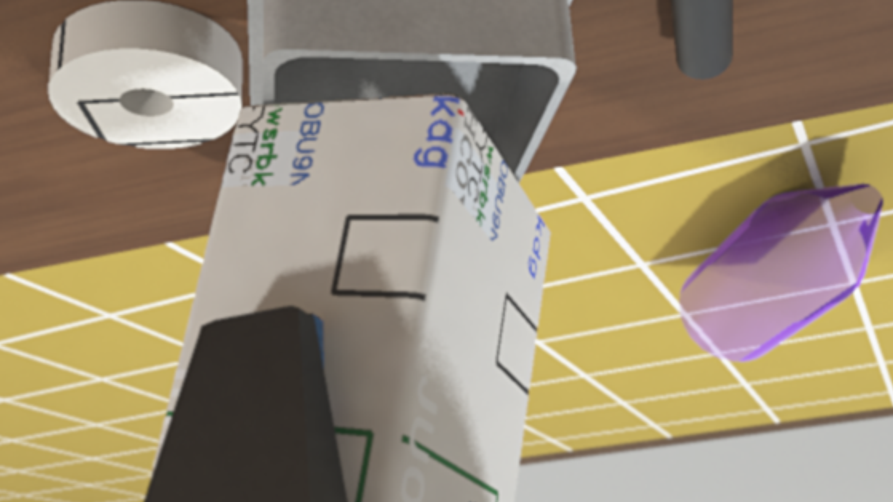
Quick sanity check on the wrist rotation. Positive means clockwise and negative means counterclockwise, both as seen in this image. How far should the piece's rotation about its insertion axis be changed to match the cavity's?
30°
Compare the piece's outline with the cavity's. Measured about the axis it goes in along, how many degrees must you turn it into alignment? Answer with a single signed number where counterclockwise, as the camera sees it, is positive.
-30 degrees
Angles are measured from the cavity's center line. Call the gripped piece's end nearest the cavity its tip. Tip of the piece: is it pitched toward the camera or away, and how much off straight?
Toward, 3°
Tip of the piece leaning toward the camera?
Yes
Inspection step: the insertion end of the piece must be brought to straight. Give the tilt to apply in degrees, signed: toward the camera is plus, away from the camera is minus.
-3°
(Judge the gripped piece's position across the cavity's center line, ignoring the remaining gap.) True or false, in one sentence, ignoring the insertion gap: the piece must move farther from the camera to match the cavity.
True, it must move farther from the camera.
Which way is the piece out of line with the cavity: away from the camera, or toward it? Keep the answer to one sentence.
It is out of line toward the camera.
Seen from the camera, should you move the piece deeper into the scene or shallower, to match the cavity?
Deeper
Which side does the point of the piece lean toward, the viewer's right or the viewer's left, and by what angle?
The viewer's right, 12°
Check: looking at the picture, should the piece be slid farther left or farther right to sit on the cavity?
Farther left
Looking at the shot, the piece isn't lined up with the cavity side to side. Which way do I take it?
Left
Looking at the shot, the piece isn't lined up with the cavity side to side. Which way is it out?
Right
